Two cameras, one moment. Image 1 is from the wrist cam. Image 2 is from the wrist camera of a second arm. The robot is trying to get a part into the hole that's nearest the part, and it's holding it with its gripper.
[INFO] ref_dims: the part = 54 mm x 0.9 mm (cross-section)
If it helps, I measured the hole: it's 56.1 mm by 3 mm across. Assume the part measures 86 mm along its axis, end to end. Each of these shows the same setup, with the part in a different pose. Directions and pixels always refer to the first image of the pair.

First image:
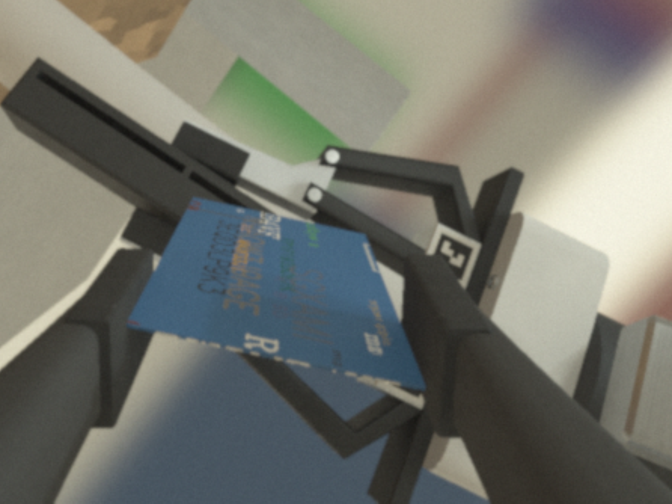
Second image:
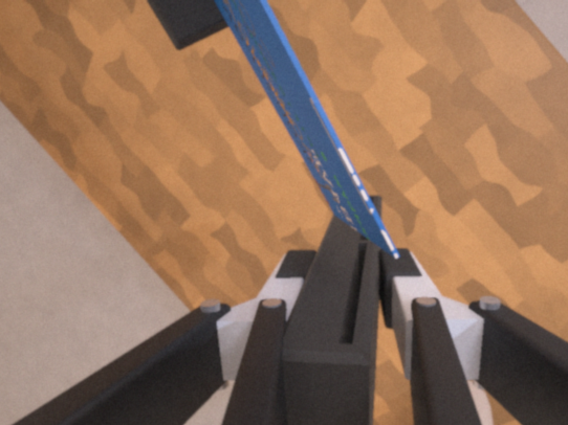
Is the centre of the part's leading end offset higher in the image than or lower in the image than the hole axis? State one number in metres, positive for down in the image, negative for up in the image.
0.0003
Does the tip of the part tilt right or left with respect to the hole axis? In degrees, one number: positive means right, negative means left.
12
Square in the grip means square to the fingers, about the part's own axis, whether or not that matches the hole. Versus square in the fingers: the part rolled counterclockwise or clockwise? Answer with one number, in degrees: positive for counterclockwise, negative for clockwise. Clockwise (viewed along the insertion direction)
-11
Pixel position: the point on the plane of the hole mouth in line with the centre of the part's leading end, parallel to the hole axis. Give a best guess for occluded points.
(268, 222)

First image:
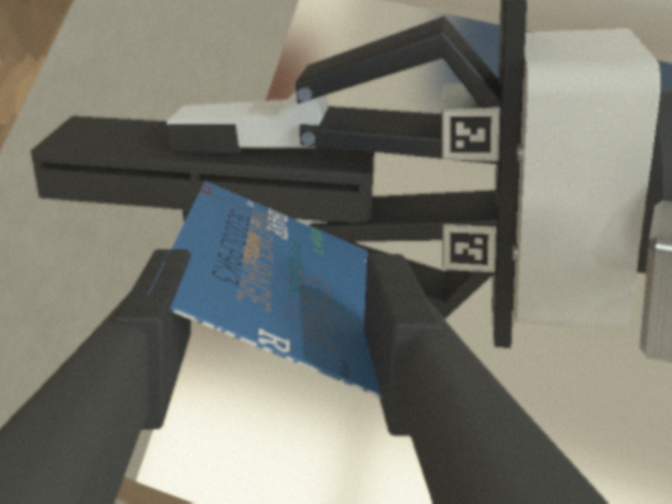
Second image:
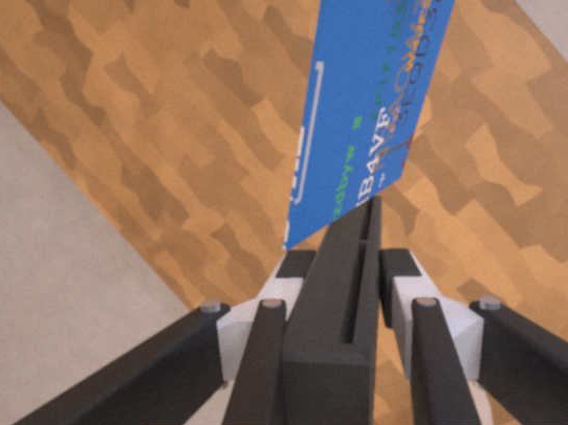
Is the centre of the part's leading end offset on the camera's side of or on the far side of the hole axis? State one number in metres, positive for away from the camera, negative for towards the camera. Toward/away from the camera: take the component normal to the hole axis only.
-0.0022
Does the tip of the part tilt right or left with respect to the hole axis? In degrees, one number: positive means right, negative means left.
-4
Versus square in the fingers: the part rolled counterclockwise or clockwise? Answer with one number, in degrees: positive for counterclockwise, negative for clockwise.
-23
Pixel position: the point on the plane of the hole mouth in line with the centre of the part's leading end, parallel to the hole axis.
(295, 182)

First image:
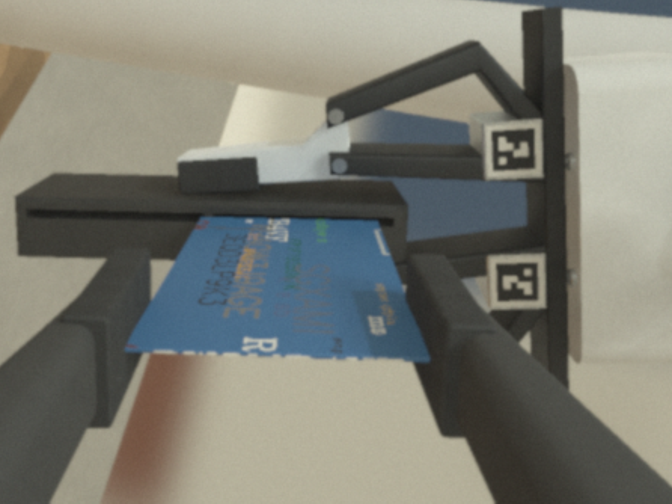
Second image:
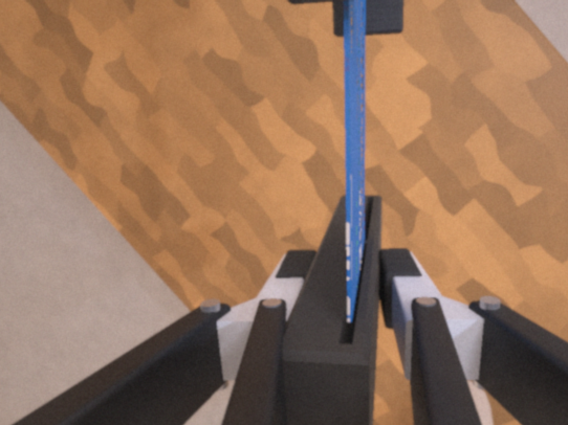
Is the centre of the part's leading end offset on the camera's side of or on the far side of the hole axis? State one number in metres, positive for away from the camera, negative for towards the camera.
-0.0004
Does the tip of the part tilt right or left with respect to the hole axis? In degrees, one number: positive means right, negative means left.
1
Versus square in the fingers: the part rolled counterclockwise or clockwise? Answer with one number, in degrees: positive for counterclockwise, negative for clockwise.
0
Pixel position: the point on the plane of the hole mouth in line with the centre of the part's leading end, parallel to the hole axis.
(288, 219)

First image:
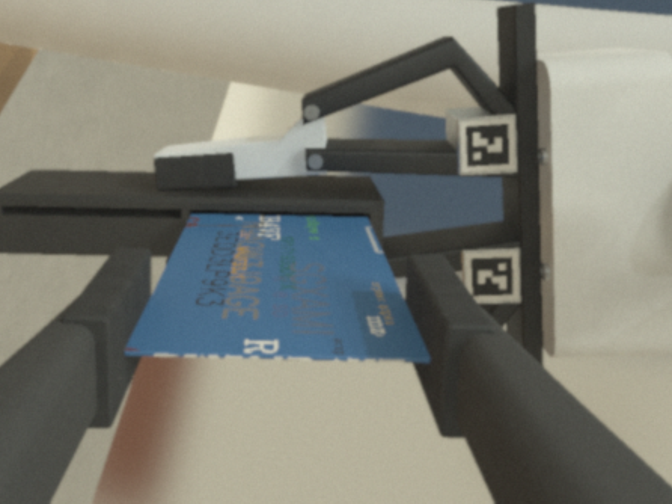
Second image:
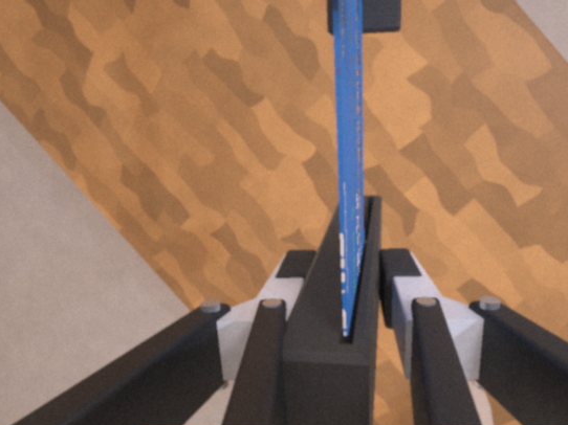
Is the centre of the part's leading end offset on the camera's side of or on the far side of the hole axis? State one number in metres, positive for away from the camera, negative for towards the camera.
0.0000
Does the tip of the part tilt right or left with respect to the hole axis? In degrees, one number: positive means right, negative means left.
0
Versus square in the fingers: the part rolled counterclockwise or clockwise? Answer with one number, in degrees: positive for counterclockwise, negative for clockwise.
0
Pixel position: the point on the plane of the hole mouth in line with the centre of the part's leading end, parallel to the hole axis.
(279, 216)

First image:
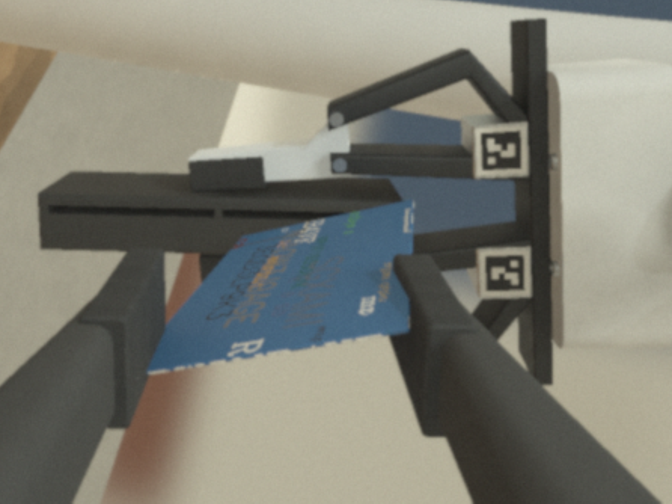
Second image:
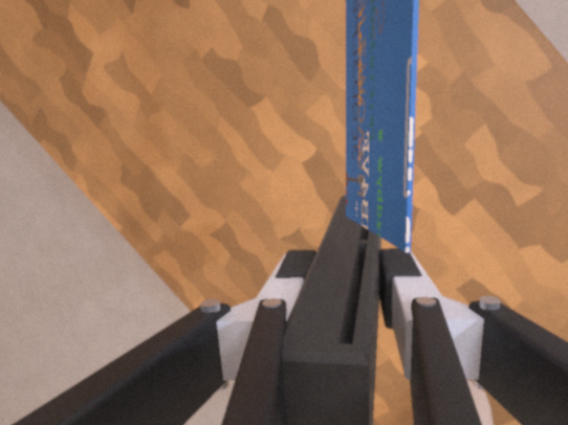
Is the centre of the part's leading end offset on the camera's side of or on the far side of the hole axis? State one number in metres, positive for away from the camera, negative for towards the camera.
-0.0030
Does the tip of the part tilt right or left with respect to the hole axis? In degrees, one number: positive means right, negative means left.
11
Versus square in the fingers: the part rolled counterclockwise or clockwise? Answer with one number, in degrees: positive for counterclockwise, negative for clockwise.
17
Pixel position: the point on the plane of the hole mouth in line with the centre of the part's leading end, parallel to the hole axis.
(322, 204)
